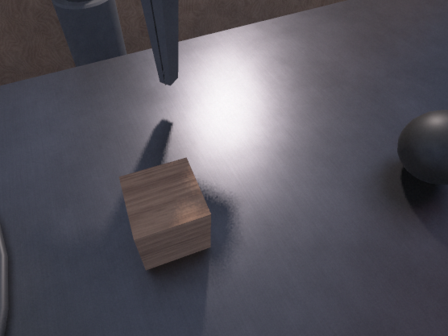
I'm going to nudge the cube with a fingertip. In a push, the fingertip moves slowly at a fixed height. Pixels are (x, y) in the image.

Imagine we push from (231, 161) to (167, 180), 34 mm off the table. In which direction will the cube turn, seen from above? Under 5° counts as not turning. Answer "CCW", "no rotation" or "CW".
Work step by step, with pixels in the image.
In the image, it goes mostly left.
The center of mass is at (166, 213). Projected to the push's height, it's at (165, 206).
The push's line passes above the center of mass.
Pushing left, above the center of mass, turns it counterclockwise.
Answer: CCW
